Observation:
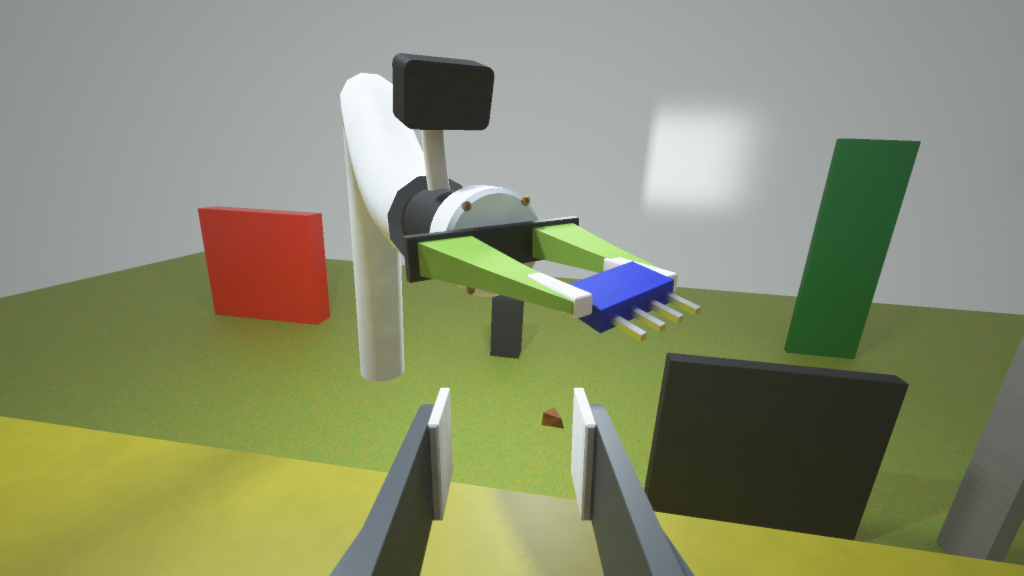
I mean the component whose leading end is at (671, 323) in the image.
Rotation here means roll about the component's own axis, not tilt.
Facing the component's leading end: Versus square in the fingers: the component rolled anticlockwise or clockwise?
Anticlockwise
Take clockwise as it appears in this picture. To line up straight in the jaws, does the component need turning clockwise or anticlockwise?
Clockwise
